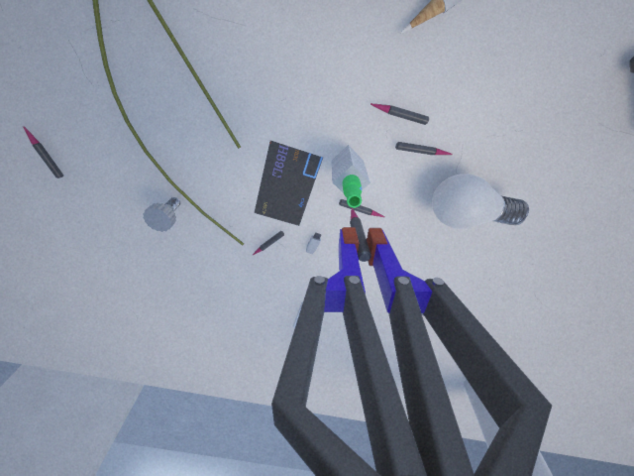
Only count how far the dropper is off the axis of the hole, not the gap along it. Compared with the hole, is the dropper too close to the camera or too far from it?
Too far
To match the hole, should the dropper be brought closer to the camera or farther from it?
Closer
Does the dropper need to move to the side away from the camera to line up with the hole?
No
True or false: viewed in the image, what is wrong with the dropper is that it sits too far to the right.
False
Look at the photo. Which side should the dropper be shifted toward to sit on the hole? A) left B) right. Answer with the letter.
B
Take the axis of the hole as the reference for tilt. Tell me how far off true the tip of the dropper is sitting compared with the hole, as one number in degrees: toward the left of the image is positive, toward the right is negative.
3.0°
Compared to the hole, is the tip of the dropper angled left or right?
Left.
